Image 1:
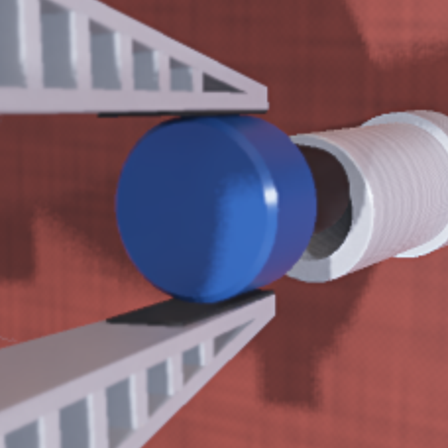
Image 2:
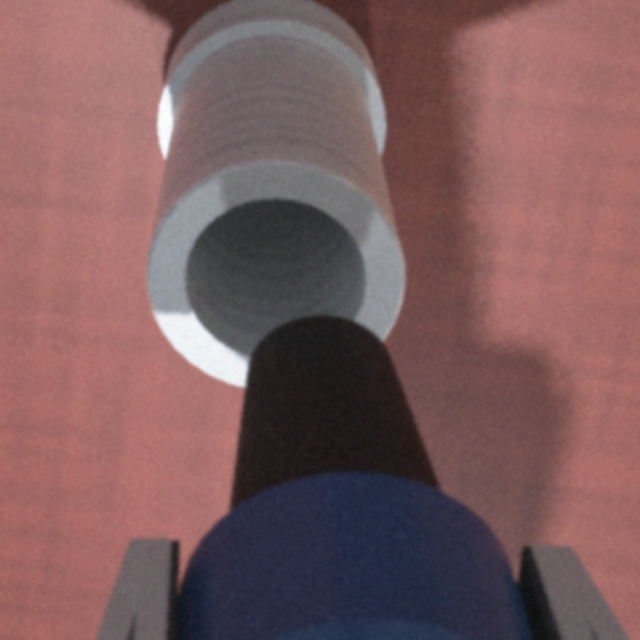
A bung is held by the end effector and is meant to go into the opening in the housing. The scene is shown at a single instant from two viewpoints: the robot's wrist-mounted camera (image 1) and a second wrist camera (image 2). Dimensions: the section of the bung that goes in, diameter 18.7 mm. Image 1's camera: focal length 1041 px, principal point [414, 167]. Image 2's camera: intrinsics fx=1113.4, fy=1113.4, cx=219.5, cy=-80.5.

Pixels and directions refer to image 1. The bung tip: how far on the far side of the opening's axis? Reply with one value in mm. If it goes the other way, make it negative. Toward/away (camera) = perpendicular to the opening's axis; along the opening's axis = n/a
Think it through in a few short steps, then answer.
Image 1: tip at [311, 188], opening at [306, 209]
Image 2: tip at [319, 375], opening at [275, 281]
Let g be the gap along the axis, d the offset away from image 1's camera, and s the offset downward in image 1
s ≈ -3.3 mm
In image 1 it looks -1.5 mm out along the axis: 0.54 g + 0.84 d + 0.01 s = -1.5
In image 2 it looks 8.9 mm out along the axis: 0.53 g - 0.84 d + 0.13 s = 8.9
Solving: g = 7.3 mm, d = -6.5 mm
Final answer: -6.5
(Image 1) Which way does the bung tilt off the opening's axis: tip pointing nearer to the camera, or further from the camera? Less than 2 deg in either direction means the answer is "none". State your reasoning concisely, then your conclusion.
If it were straight, the bung would be seen about 32° from end-on
It's seen about 27° from end-on
Its tail end leans 32 - 27 = 5° nearer to the camera, so its tip points further from the camera
Final answer: Further
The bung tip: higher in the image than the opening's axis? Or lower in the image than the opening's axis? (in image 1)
Higher
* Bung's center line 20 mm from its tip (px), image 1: [252, 199]
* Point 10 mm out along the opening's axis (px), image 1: [276, 216]
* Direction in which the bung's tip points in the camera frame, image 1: [0.35, -0.06, 0.93]
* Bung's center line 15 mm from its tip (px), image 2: [334, 501]
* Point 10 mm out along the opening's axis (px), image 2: [276, 339]
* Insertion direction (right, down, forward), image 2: [0.04, -0.25, 0.97]
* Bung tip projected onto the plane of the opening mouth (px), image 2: [316, 330]
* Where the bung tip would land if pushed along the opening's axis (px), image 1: [332, 184]
